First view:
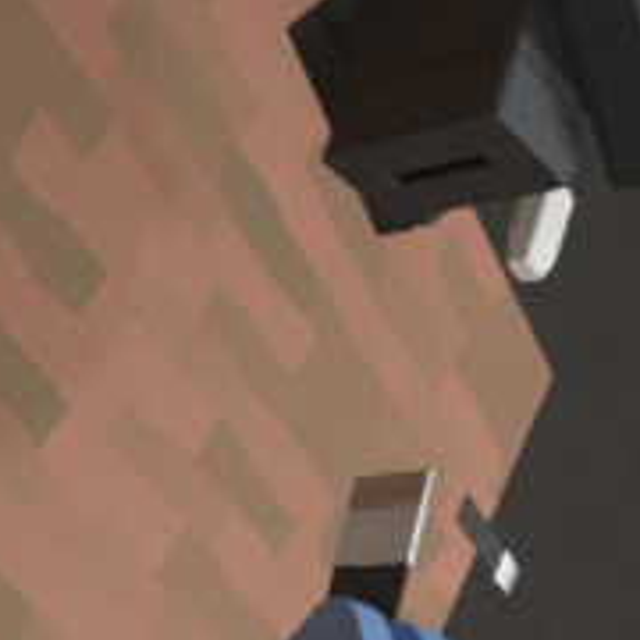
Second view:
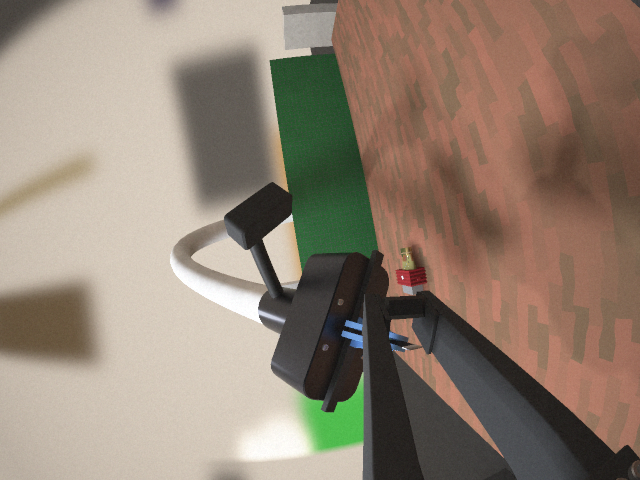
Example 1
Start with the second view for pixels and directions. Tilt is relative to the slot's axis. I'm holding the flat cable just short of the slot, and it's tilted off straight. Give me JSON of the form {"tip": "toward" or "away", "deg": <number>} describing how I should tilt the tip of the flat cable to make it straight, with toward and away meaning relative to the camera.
{"tip": "toward", "deg": 9}
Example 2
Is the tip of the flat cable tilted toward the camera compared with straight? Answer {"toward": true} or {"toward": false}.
{"toward": false}
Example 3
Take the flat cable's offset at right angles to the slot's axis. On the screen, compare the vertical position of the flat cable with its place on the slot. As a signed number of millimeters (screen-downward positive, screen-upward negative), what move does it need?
-19.6 mm
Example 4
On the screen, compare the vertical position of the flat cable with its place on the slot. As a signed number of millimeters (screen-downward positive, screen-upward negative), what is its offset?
+19.6 mm
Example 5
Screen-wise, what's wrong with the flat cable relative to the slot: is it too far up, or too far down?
It's too far down on the screen.
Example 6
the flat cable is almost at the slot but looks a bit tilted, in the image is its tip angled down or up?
its tip is angled down.
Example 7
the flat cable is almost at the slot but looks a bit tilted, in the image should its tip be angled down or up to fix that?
its tip should be angled up.
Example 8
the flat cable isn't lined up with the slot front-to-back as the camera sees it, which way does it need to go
forward, toward the camera
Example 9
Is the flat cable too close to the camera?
No.
